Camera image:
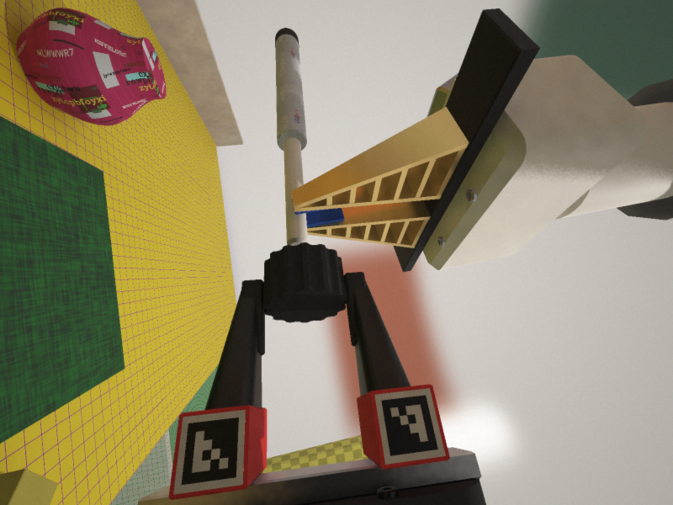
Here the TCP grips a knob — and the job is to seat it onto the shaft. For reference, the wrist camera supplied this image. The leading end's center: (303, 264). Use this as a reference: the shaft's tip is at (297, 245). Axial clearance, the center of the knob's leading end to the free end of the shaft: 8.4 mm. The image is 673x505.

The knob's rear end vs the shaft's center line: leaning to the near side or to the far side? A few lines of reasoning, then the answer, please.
If it were straight, the knob would be seen about 63° from end-on
It's seen about 59° from end-on
Its rear end leans 63 - 59 = 4° to the near side, so its leading end points to the far side
Answer: Near side
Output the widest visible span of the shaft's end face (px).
15
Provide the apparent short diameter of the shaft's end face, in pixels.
7
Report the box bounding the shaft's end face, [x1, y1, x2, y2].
[290, 242, 304, 249]
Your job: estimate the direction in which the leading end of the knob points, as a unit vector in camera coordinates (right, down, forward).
[-0.11, -0.83, 0.55]
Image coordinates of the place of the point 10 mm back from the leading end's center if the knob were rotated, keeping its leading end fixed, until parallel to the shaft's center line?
(305, 288)
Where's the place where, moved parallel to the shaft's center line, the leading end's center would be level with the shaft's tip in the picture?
(302, 245)
